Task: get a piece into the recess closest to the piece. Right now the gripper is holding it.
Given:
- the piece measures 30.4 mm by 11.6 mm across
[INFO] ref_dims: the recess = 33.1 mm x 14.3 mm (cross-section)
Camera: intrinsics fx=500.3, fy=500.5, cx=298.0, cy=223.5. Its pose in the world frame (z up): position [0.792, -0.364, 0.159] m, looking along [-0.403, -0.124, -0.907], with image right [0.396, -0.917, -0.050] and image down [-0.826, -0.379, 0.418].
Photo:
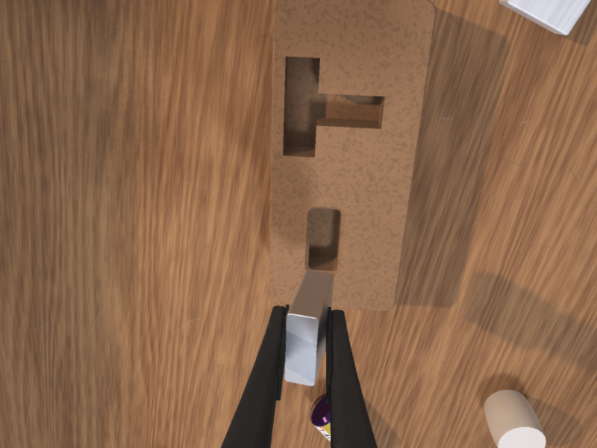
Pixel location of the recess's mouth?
(324, 242)
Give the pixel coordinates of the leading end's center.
(317, 303)
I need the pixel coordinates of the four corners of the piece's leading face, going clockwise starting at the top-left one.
(305, 268), (334, 273), (329, 335), (302, 331)
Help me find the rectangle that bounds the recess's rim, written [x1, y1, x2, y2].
[307, 209, 342, 273]
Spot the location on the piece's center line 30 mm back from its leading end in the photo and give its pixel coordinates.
(301, 350)
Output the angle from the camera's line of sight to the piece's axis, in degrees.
35 degrees
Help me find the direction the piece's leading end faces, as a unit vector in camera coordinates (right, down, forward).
[0.23, -0.41, 0.88]
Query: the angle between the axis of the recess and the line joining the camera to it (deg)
27 degrees
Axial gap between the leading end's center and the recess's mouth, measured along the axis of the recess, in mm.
42 mm
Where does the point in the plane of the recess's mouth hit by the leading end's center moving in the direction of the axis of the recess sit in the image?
(319, 254)
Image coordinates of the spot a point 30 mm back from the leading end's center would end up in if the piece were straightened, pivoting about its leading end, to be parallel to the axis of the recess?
(316, 351)
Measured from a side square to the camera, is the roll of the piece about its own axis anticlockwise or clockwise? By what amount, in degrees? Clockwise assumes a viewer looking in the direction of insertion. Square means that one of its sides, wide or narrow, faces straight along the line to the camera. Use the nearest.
Anticlockwise, 13 degrees
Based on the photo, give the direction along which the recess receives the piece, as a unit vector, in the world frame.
[0.00, 0.00, -1.00]
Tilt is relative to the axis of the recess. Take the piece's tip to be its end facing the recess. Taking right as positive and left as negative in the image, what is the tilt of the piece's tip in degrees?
10°
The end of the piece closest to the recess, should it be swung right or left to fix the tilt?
It should be swung left.
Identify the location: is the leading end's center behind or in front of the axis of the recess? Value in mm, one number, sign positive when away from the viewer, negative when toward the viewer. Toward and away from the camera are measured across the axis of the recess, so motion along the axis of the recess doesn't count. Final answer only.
7
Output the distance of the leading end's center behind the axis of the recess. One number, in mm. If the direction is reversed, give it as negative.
7
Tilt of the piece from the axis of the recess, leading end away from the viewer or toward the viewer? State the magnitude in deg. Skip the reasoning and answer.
0 degrees
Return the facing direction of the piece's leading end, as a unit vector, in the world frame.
[0.07, -0.16, -0.98]
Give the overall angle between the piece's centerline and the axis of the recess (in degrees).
10 degrees
